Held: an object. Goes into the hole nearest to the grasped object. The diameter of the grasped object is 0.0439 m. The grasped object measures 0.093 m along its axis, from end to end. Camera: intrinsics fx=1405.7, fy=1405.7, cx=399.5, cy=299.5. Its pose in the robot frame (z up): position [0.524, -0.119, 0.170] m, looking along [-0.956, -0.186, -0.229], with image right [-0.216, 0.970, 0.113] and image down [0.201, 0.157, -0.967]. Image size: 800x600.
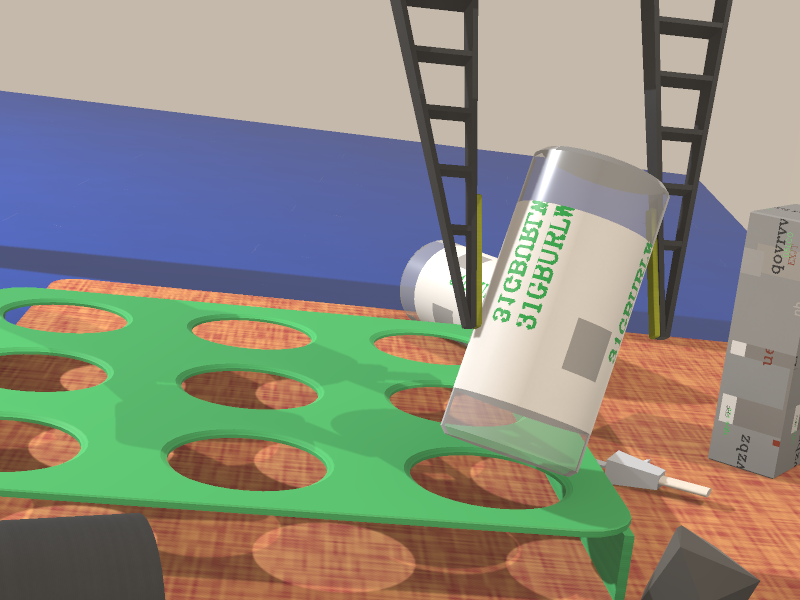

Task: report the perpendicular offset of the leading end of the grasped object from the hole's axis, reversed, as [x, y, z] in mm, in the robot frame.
[-0.3, -4.7, 0.0]
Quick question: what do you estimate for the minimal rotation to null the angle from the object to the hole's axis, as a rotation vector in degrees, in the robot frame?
[9, 21, 0]
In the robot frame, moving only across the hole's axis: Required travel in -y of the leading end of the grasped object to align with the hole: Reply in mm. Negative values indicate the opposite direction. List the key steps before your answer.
Move right ≈ -4.6 mm, along [-0.11, 0.99, 0.00]
Move away from the camera ≈ 0.8 mm, along [-0.99, -0.11, 0.00]
y: -4.6 × 0.99 + 0.8 × -0.11 = -4.6 mm
=> 4.6
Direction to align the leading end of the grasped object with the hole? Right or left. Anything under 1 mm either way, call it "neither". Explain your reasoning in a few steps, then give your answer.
Bottom at (506, 455), hole at (488, 476)
Gap along the axis ≈ 7.9 mm
Pushed straight in, it lands at (503, 479)
Its miss has a component of 15.3 px right
Scale that way ≈ 3.29 px/mm
Offset = 15.3 / 3.29 = 4.7 mm
=> left
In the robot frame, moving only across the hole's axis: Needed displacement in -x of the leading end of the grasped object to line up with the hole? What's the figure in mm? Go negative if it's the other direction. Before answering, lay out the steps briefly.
Move right ≈ -4.6 mm, along [-0.11, 0.99, 0.00]
Move away from the camera ≈ 0.8 mm, along [-0.99, -0.11, 0.00]
x: -4.6 × -0.11 + 0.8 × -0.99 = -0.3 mm
=> 0.3
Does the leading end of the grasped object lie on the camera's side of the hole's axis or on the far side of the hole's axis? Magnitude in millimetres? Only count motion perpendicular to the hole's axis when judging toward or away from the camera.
camera's side, 0.8 mm
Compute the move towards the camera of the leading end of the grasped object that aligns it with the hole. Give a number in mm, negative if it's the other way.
-0.8
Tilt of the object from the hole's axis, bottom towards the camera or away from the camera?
towards
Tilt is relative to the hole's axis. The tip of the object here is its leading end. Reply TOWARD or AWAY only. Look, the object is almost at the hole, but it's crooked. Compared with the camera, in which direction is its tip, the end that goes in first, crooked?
TOWARD
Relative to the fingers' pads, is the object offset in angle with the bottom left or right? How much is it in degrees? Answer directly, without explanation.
left, 17 degrees
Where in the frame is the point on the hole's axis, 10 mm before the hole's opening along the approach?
(492, 445)
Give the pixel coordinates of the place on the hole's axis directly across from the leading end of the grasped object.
(491, 452)
